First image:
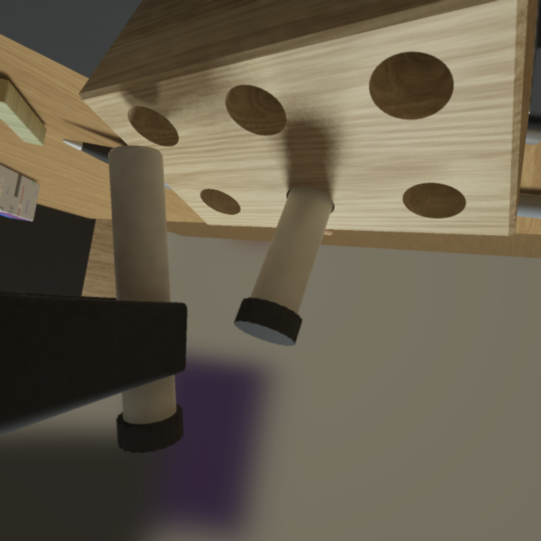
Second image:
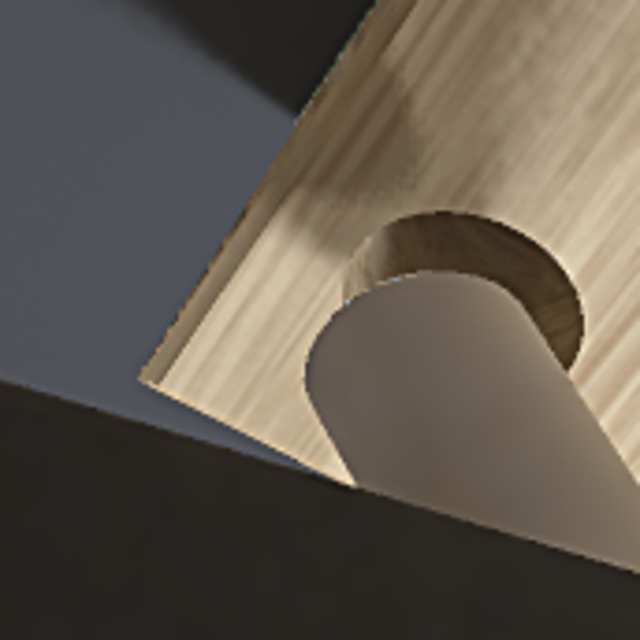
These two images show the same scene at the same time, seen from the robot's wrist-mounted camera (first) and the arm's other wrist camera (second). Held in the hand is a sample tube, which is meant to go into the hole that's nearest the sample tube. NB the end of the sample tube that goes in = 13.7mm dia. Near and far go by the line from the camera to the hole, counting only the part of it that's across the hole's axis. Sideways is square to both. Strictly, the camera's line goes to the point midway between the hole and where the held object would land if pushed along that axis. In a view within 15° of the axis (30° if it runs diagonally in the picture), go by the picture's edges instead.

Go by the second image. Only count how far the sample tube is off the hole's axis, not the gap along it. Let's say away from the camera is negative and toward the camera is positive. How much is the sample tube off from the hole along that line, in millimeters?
+2.9 mm
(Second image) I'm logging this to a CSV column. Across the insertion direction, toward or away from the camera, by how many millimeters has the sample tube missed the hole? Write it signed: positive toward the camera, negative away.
2.9
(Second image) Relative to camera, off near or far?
Near
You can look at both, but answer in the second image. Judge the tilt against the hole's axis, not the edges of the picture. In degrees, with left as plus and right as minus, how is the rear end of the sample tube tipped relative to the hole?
-32°
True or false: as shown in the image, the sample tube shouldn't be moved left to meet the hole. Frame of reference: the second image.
True
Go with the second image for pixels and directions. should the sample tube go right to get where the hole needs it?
yes
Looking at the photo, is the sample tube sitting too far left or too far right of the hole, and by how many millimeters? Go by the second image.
Too far left, 1.8 mm
